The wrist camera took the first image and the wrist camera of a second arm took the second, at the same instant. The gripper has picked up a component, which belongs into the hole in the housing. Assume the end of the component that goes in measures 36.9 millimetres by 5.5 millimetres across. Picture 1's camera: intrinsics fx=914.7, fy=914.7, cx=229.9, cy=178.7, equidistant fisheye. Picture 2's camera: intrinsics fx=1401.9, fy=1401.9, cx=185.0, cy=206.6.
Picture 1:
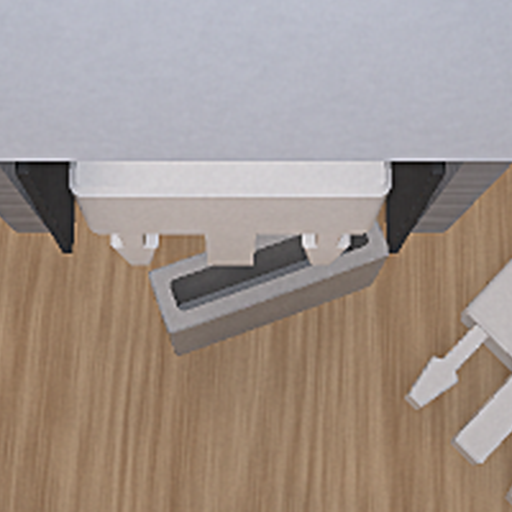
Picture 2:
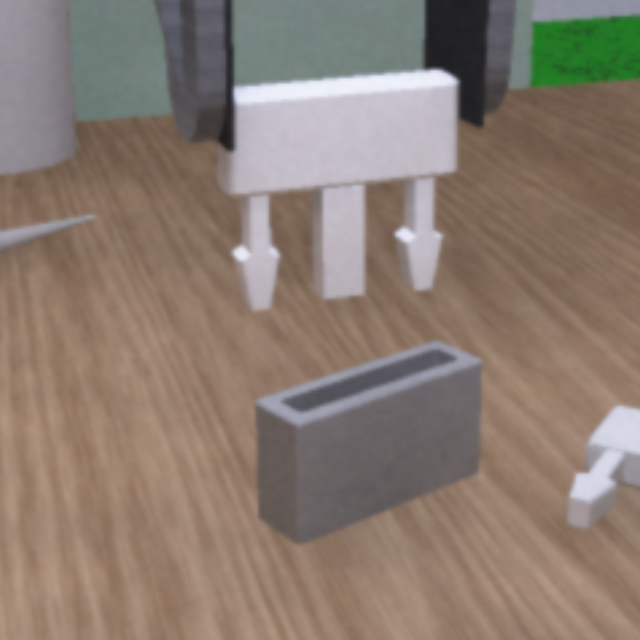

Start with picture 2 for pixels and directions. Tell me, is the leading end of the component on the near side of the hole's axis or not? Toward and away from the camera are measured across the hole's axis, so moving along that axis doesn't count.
yes

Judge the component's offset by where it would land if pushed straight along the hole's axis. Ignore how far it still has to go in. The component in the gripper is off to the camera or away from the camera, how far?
To the camera, 5.4 mm.

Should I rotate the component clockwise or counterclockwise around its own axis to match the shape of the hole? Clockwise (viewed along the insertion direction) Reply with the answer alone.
counterclockwise

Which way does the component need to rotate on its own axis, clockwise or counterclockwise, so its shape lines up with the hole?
counterclockwise

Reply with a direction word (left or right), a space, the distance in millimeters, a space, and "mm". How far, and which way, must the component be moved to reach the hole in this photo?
right 5.9 mm

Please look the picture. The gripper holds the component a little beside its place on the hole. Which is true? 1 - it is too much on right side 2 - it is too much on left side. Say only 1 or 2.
2

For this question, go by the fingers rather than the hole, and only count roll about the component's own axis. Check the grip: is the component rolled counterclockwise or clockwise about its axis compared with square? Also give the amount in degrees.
0°
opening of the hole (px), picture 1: (270, 262)
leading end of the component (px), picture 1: (230, 249)
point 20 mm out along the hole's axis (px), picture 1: (275, 229)
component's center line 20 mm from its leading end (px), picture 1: (230, 209)
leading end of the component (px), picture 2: (338, 294)
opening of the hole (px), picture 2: (371, 379)
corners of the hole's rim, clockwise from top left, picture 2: (278, 400), (436, 348), (460, 358), (300, 413)
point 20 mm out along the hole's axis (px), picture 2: (372, 275)
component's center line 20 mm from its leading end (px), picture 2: (338, 184)
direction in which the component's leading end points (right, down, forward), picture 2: [0.04, 0.95, 0.30]
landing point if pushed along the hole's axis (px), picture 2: (338, 391)
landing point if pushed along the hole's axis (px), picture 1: (230, 278)
